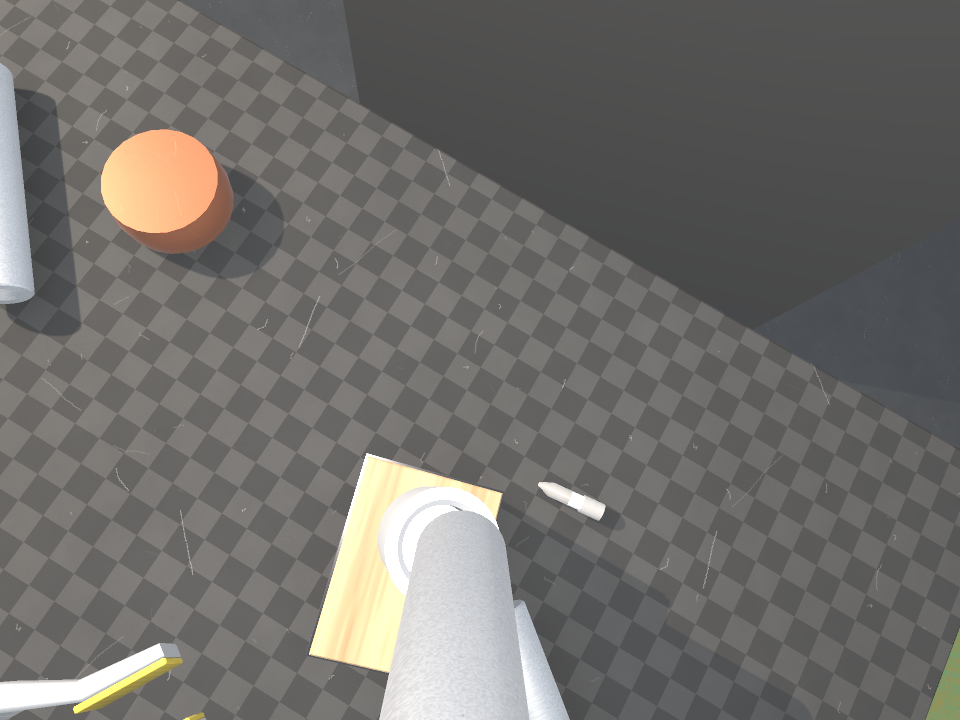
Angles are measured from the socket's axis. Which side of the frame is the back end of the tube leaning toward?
Left

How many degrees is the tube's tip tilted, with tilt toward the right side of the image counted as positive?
11°

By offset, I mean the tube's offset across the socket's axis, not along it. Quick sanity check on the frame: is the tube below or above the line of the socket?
Above

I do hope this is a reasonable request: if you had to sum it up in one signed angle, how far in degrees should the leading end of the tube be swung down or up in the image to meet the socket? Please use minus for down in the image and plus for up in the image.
-16°

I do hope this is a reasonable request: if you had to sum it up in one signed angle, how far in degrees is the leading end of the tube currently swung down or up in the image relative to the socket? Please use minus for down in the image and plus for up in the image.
+16°
